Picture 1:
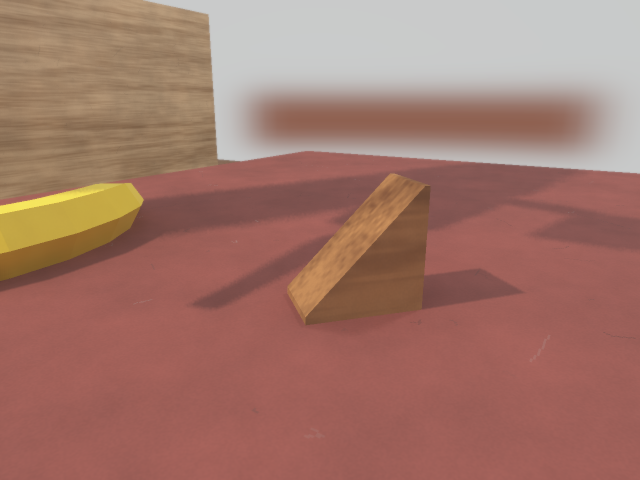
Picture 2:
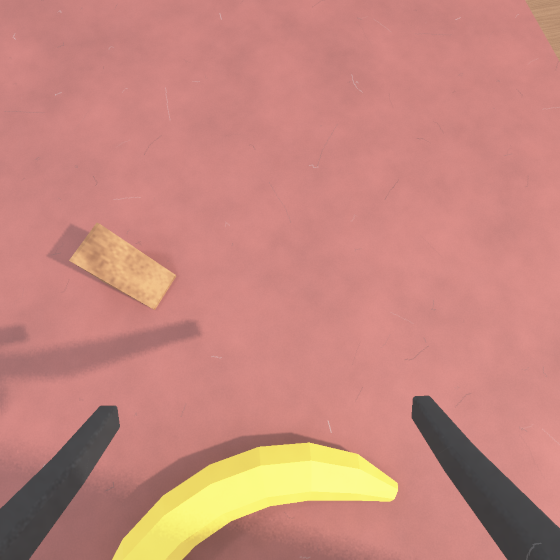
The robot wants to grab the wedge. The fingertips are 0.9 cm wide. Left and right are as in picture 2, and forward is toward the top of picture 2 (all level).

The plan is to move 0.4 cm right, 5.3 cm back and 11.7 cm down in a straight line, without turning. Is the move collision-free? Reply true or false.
false
